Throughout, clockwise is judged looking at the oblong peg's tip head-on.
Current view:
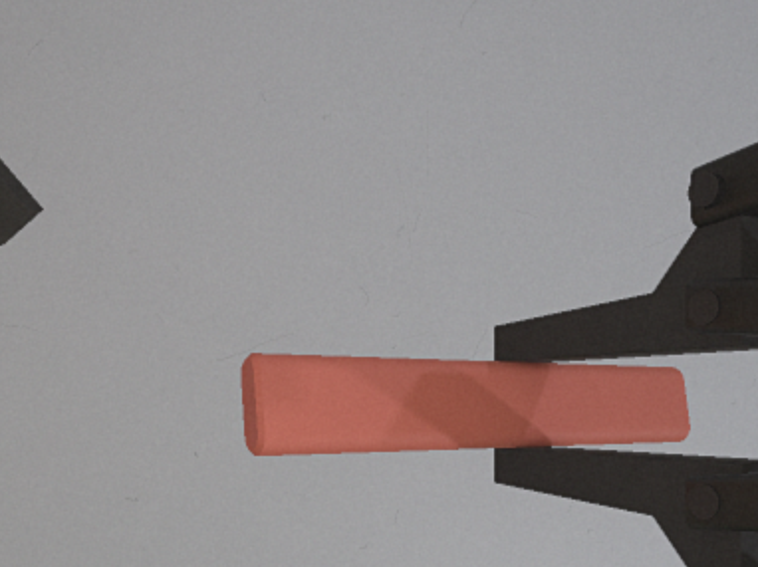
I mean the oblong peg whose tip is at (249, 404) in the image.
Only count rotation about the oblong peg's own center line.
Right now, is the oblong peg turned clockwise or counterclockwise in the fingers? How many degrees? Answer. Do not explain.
Counterclockwise, 9°
